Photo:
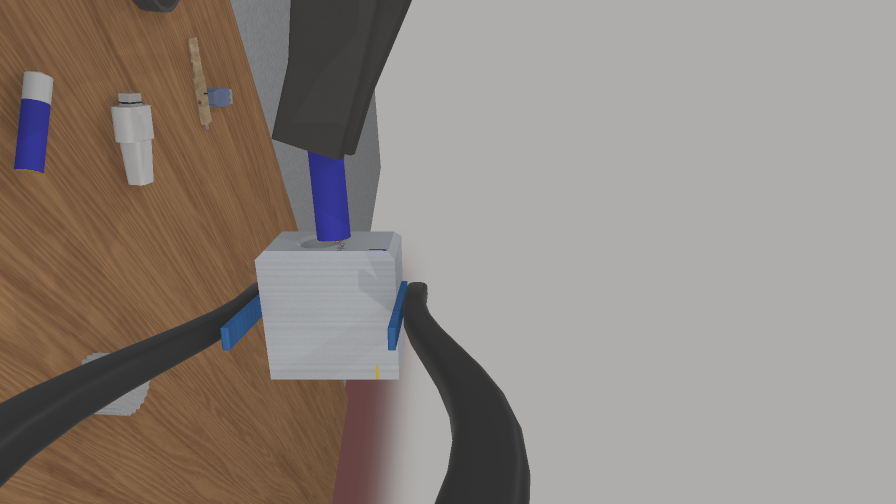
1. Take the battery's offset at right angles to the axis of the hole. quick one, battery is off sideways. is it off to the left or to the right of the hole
to the right
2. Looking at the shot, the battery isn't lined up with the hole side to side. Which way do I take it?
Left
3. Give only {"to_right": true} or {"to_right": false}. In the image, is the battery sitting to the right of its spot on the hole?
{"to_right": true}
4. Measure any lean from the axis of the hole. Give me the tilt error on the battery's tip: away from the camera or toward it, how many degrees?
Toward the camera, 6°
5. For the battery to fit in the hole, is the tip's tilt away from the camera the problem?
No
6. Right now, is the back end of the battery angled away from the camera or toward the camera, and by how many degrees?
Away from the camera, 6 degrees
